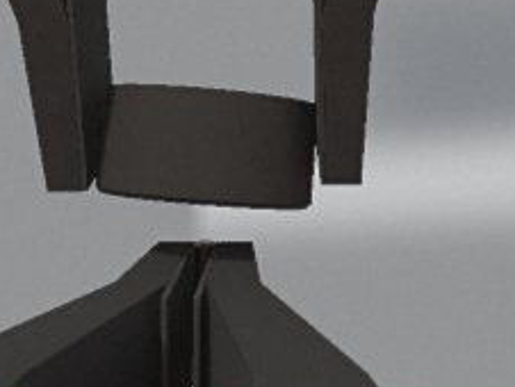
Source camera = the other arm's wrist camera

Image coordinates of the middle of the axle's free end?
[204, 241]
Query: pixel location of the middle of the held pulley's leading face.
[204, 199]
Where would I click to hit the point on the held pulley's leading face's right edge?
[310, 208]
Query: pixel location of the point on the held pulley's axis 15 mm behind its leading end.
[213, 105]
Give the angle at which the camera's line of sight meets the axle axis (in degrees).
75°
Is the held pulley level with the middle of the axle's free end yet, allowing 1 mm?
No
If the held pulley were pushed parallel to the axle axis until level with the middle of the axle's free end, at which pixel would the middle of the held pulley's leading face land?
[203, 244]
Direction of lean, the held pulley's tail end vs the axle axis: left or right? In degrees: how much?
Right, 5°
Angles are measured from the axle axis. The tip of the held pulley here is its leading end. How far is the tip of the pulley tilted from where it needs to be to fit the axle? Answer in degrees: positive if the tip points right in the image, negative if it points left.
-5°
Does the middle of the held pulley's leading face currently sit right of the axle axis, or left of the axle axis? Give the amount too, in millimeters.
Left, 0.1 mm
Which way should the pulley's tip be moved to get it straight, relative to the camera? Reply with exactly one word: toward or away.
away
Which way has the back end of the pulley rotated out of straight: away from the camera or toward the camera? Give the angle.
Away from the camera, 9°
